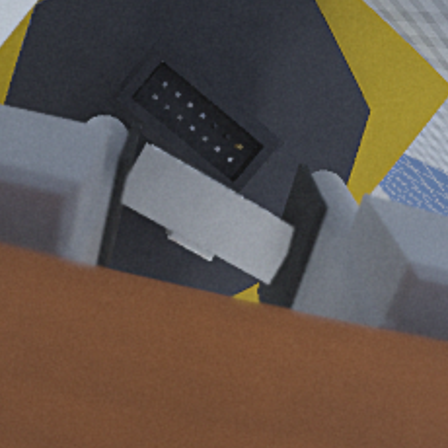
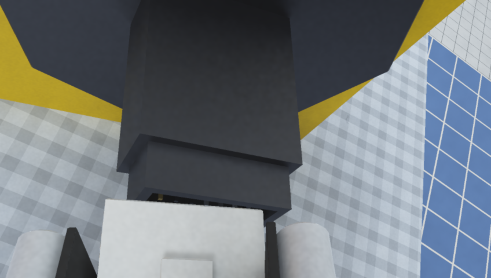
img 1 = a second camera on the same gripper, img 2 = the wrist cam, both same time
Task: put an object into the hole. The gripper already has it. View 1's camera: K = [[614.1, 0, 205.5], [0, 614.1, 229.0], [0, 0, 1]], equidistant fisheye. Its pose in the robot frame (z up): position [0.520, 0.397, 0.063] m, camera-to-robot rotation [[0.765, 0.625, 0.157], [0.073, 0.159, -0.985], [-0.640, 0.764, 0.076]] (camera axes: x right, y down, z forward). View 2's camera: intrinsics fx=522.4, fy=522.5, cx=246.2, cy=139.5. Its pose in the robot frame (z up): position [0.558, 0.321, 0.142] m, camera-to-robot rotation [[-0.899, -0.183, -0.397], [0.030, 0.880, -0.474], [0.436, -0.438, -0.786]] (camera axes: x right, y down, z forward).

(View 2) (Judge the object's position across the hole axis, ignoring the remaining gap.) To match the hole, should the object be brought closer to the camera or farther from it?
Farther

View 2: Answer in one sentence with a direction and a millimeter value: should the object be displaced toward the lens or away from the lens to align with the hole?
It should be displaced 12.9 mm away from the lens.

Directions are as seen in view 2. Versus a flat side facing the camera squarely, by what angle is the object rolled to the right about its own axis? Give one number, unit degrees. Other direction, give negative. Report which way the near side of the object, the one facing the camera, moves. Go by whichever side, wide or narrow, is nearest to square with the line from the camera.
9

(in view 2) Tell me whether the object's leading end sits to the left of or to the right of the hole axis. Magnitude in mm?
4.5 mm left

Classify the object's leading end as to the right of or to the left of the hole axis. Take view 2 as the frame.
Left

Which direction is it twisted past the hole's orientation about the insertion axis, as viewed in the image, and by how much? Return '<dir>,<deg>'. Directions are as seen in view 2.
counterclockwise,10

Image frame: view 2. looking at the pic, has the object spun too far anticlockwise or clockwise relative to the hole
anticlockwise

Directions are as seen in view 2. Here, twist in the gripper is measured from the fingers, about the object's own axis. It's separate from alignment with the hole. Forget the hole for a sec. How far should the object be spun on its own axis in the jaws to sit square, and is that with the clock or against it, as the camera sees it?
16 degrees against the clock

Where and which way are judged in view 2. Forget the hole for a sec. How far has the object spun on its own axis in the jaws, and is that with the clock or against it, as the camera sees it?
16 degrees with the clock

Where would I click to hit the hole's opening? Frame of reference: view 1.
x=198, y=121

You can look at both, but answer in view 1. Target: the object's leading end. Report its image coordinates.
x=200, y=200

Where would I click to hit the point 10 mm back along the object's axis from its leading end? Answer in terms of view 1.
x=204, y=207

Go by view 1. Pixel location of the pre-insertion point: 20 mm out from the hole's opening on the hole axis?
x=206, y=119

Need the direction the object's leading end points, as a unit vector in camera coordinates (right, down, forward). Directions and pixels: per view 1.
[-0.07, -0.16, 0.98]

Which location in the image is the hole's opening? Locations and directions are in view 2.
x=209, y=210

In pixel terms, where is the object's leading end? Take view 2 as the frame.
x=182, y=213

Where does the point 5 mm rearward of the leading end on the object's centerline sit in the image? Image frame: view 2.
x=181, y=243

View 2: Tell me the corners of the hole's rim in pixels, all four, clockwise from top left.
x=152, y=192, x=277, y=211, x=256, y=225, x=138, y=210

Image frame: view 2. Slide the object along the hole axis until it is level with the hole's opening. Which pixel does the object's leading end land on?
x=183, y=182

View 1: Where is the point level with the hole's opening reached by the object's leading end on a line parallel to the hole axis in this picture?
x=198, y=197
